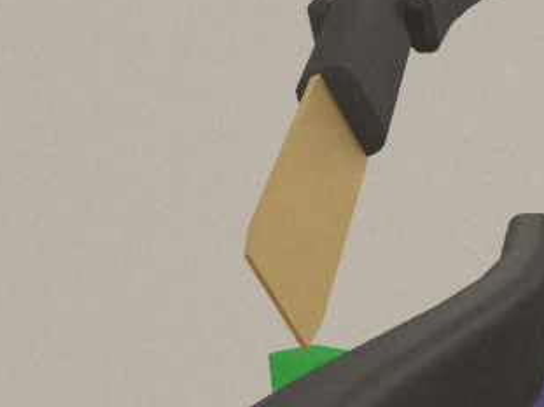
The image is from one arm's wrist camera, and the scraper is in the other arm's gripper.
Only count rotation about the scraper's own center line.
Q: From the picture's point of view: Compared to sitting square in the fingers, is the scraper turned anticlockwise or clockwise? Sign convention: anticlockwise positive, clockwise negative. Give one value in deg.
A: 17
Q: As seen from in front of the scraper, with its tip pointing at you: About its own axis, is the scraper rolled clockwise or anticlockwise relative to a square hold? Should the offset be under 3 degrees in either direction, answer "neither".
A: Anticlockwise
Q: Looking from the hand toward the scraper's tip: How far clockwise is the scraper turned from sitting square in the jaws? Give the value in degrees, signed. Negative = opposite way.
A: 17
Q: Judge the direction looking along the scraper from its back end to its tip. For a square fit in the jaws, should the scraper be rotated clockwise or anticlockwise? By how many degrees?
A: 17 degrees anticlockwise
